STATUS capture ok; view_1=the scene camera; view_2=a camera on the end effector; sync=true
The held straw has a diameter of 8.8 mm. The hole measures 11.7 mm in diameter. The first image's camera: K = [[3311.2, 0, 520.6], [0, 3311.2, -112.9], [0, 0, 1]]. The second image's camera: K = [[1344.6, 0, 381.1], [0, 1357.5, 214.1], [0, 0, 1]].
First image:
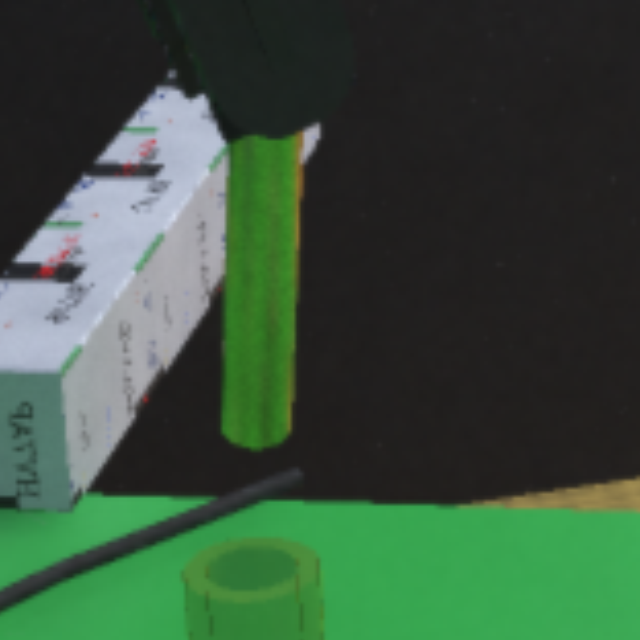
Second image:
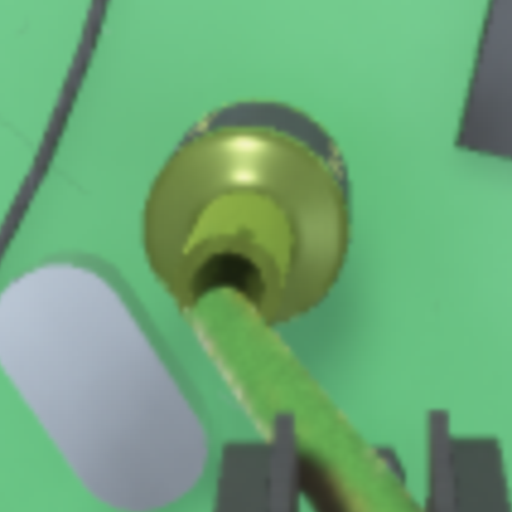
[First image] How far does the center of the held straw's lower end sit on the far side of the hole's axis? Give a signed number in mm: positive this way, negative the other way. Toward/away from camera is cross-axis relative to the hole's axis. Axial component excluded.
-0.7
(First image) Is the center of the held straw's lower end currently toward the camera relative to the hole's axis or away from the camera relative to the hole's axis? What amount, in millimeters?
Toward, 0.7 mm
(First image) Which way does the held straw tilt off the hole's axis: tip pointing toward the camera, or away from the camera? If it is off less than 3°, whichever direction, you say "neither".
Away
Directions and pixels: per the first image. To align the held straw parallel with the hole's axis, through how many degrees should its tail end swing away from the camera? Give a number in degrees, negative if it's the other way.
+17.5
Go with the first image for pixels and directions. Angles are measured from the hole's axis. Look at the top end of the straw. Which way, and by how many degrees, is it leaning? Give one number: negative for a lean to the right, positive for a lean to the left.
-4.1°
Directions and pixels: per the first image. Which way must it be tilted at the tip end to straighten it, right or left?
right
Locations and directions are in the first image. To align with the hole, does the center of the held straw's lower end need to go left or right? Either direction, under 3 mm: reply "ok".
ok
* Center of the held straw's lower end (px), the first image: (255, 424)
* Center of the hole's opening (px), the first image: (251, 568)
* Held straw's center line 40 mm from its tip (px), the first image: (264, 171)
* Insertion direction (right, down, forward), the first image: [0.04, 0.96, 0.28]
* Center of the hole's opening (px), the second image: (227, 287)
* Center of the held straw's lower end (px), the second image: (222, 317)
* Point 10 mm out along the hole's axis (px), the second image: (221, 306)
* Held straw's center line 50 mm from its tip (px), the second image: (322, 452)
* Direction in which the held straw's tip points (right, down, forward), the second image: [-0.33, -0.22, 0.92]
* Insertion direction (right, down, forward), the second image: [-0.02, -0.23, 0.97]
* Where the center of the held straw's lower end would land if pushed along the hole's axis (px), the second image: (234, 278)
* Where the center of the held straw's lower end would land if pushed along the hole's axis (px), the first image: (265, 570)
